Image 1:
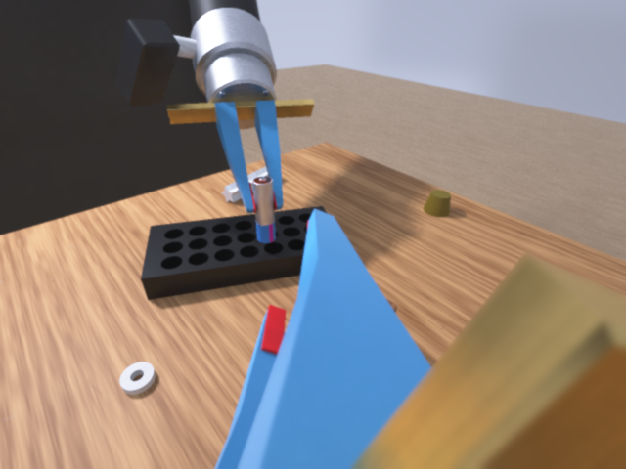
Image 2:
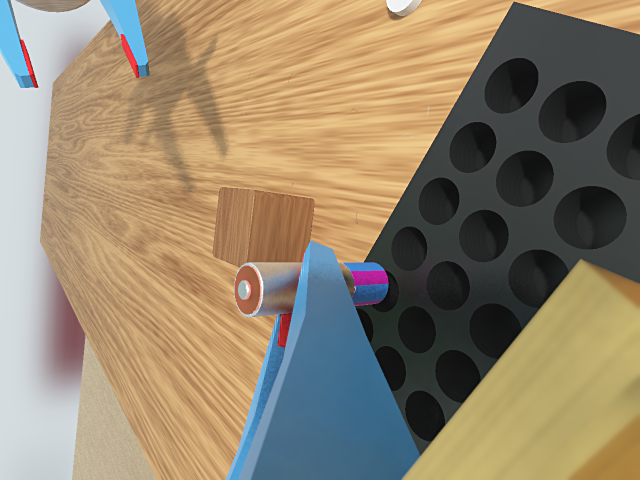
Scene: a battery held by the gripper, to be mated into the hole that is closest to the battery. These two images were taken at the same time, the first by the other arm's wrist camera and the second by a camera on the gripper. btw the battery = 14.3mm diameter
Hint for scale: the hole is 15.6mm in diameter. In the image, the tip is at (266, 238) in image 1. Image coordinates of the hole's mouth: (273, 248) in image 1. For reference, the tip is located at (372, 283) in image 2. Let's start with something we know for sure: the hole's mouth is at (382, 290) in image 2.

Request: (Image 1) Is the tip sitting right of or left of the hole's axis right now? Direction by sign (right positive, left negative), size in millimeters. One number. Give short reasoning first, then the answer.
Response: Tip at (266, 238), hole at (273, 248)
Gap along the axis ≈ 9.4 mm
Pushed straight in, it lands at (267, 248)
Its miss has a component of 6.5 px left
Scale that way ≈ 1.25 px/mm
Offset = 6.5 / 1.25 = 5.2 mm
So: -5.2
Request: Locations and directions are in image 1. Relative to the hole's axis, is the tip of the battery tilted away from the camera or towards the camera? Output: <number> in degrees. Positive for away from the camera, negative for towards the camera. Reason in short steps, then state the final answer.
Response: Tip at (266, 238)
50 mm back along its center line: (262, 179)
If it were straight, that would be at (263, 180)
The difference has a component of 1.1 px away from the camera
At about 0.62 px/mm, that's 1.1 / 0.62 = 1.8 mm
Its tail end leans asin(1.8 / 50) = 2° that way, so its tip points towards the camera
So: -2
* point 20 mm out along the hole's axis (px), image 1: (272, 227)
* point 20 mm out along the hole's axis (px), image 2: (341, 292)
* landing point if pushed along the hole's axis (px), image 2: (390, 282)
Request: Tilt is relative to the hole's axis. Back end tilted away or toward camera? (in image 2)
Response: toward
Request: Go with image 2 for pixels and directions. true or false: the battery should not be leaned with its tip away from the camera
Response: true
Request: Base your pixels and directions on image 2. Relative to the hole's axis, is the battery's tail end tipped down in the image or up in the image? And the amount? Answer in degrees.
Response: down, 1 degree
